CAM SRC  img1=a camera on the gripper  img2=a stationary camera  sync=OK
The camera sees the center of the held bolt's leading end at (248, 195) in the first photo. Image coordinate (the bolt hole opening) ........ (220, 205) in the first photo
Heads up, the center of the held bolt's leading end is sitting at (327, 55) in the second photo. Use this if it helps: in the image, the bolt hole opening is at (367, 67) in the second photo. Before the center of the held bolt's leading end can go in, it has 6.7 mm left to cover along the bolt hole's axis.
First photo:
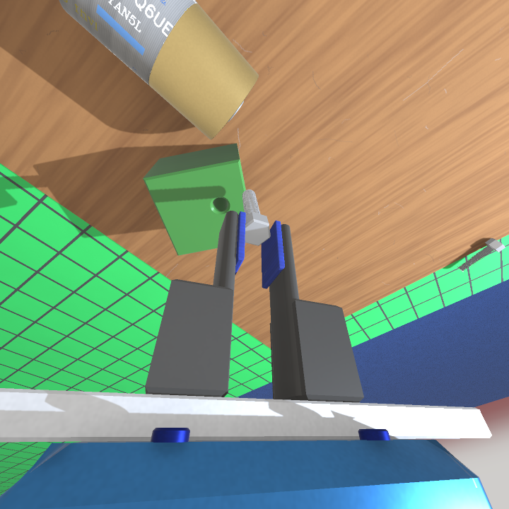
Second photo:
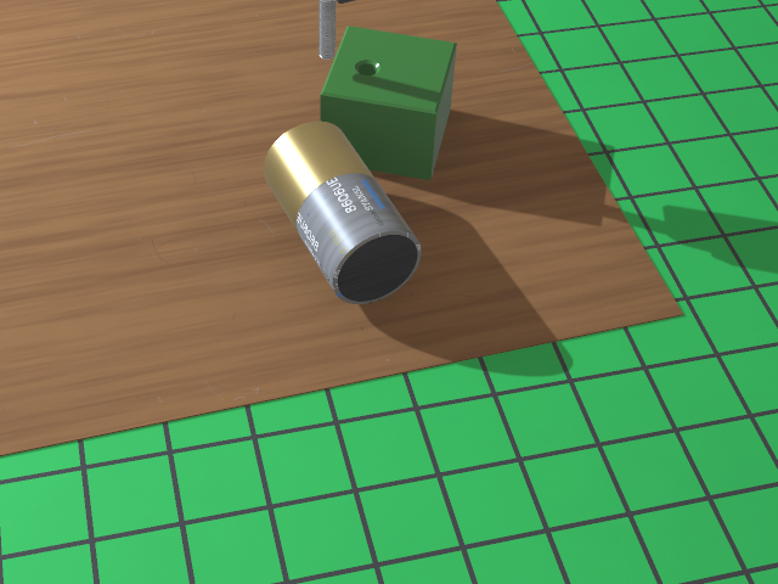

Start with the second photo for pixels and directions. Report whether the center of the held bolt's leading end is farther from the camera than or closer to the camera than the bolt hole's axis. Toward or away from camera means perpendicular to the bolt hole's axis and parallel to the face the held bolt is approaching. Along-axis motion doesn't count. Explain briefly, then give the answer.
The second photo: tip at (327, 55), bolt hole at (367, 67)
The first photo: tip at (248, 195), bolt hole at (220, 205)
Let g be the gap along the axis, d the offset away from the second photo's camera, and s the offset to the right in the second photo
s ≈ -15.0 mm
In the second photo it looks 3.9 mm out along the axis: 0.79 g + 0.61 d + 0.01 s = 3.9
In the first photo it looks 12.3 mm across the axis (right is positive): 0.48 d - 0.88 s = 12.3
Solving: g = 6.6 mm, d = -1.9 mm
Answer: closer
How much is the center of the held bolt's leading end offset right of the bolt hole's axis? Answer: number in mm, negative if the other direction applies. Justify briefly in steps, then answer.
Tip at (327, 55), bolt hole at (367, 67)
Gap along the axis ≈ 6.7 mm
Pushed straight in, it lands at (326, 69)
Its miss has a component of 40.6 px left
Scale that way ≈ 2.7 px/mm
Offset = 40.6 / 2.7 = 15.0 mm
Answer: -15.0
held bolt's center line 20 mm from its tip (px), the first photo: (252, 216)
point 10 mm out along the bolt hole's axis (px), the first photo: (219, 215)
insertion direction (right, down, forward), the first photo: [-0.10, -0.58, 0.81]
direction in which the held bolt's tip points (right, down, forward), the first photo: [-0.09, -0.58, 0.81]
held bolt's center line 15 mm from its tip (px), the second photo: (327, 20)
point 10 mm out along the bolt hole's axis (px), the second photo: (368, 45)
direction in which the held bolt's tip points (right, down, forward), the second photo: [-0.04, 0.67, 0.74]
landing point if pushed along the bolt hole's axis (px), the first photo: (247, 189)
